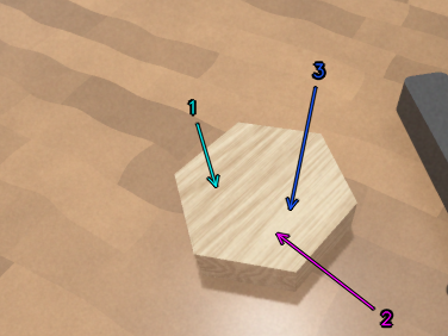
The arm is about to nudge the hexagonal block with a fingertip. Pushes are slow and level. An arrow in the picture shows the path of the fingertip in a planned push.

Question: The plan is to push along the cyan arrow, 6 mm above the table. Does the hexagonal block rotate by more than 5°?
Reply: Yes.
